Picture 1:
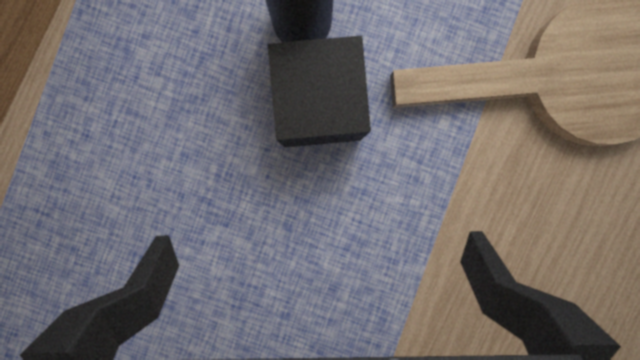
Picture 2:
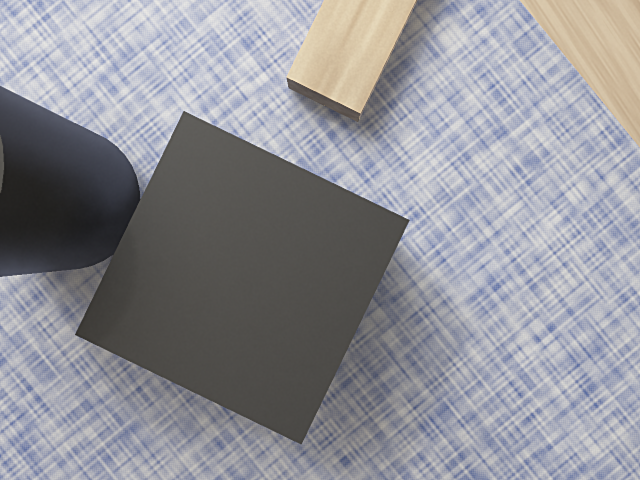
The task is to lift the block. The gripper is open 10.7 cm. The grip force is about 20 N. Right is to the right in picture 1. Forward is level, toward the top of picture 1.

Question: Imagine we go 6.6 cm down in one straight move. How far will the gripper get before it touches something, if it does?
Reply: All the way
